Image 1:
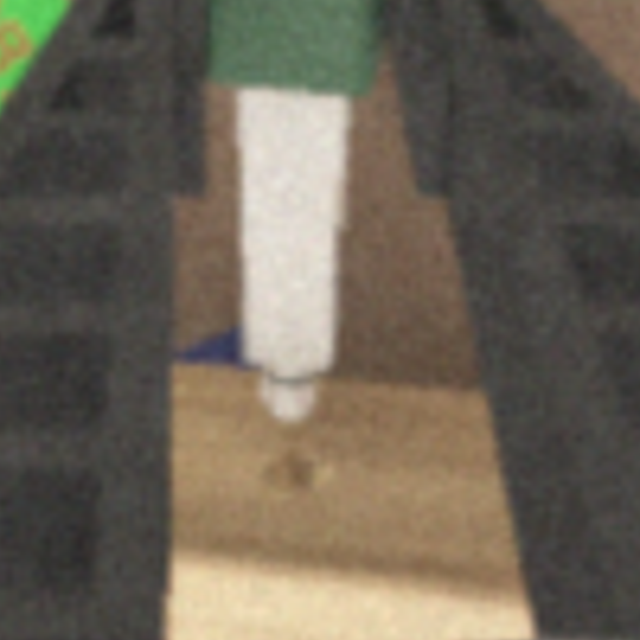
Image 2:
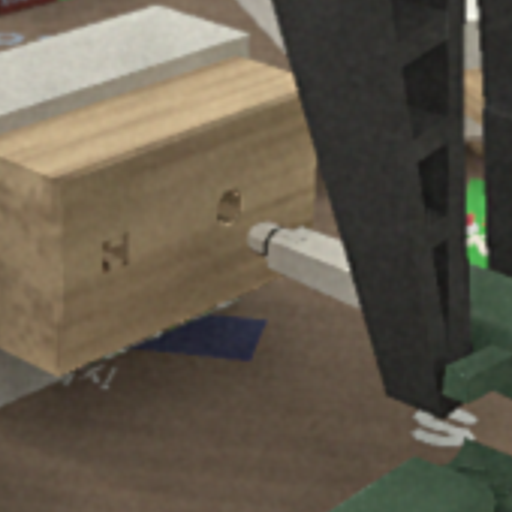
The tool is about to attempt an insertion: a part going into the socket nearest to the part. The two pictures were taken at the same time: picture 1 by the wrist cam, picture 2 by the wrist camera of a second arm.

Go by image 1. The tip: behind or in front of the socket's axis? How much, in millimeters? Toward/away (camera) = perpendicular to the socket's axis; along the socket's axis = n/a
behind, 3 mm
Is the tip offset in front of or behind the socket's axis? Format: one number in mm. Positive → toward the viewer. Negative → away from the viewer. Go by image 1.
-3
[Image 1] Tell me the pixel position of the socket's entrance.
(297,470)
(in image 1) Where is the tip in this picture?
(290,406)
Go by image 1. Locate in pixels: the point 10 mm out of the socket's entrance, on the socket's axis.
(299,366)
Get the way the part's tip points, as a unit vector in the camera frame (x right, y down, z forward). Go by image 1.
[0.00, 0.94, 0.34]
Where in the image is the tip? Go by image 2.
(256,235)
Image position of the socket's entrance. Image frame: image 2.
(229,207)
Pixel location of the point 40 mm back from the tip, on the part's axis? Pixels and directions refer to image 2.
(494,331)
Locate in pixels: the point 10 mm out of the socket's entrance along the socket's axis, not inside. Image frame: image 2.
(284,228)
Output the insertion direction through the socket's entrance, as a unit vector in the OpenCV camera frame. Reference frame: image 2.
[-0.71, -0.37, 0.60]
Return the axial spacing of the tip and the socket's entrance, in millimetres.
4 mm
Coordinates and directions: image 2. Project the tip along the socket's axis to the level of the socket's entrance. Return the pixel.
(235,227)
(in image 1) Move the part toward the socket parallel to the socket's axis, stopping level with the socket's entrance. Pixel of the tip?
(289,446)
